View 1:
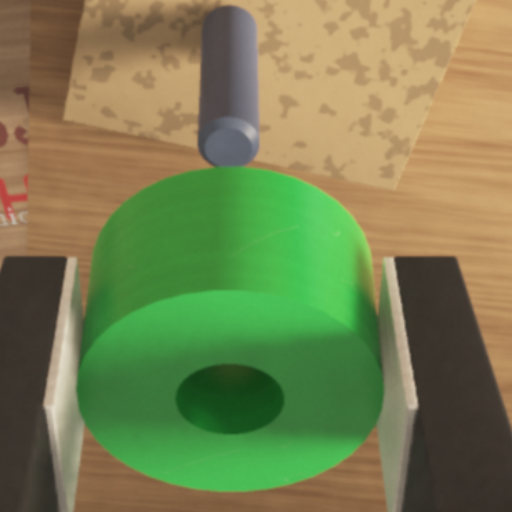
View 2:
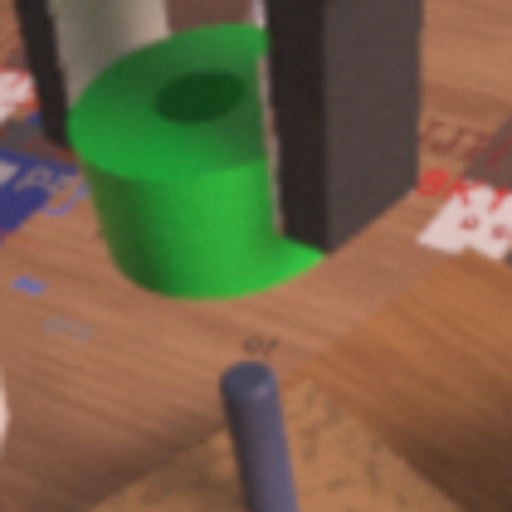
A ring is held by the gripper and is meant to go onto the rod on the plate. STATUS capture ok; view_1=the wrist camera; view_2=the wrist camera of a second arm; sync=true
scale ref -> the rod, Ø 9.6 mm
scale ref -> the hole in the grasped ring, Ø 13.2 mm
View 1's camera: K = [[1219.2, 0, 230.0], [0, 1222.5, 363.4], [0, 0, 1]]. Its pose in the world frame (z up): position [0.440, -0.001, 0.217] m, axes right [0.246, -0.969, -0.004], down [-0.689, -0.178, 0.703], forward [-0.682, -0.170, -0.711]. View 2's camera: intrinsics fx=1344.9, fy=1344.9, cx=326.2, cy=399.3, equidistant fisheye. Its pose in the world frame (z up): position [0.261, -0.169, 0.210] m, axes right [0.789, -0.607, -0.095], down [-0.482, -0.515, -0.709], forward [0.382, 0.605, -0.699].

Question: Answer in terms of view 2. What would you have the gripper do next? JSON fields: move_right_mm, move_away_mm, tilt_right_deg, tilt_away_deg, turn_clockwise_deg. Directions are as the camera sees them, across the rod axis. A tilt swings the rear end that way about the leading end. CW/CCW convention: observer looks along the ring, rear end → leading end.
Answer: {"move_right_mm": -1.6, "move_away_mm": -0.7, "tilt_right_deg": 3, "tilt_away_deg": 2, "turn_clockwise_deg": 0}
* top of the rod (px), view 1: (228, 148)
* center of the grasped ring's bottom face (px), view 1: (231, 275)
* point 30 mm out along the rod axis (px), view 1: (227, 277)
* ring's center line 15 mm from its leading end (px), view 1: (230, 359)
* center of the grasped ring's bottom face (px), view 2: (228, 216)
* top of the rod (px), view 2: (246, 375)
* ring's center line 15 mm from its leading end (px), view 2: (208, 134)
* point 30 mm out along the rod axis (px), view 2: (219, 229)
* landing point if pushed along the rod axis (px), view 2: (255, 371)
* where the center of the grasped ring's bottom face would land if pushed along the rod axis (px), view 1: (232, 139)
